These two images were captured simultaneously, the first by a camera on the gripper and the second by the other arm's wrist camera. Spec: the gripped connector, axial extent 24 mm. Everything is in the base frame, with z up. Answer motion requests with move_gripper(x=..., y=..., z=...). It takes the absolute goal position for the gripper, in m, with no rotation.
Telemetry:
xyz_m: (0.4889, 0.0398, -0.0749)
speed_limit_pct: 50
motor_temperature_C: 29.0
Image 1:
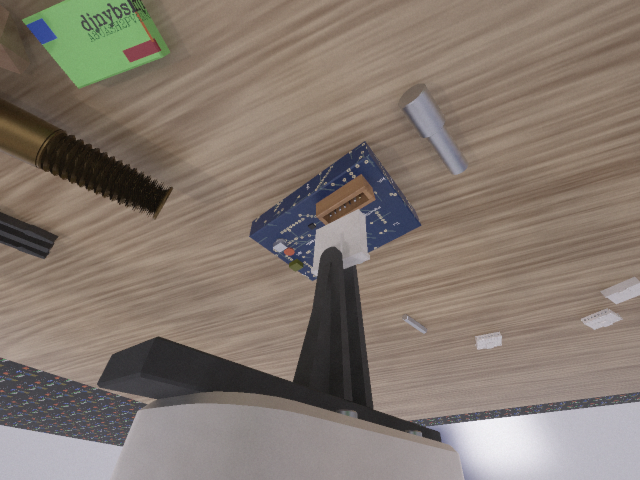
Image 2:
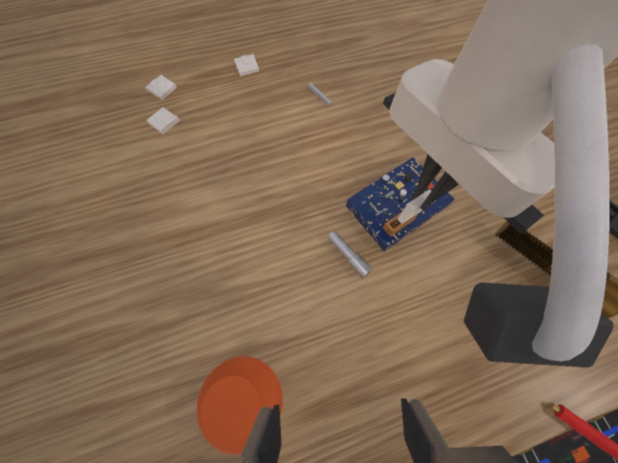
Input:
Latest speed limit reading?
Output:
50%
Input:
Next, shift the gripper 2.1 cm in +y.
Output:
move_gripper(x=0.4889, y=0.0608, z=-0.0749)
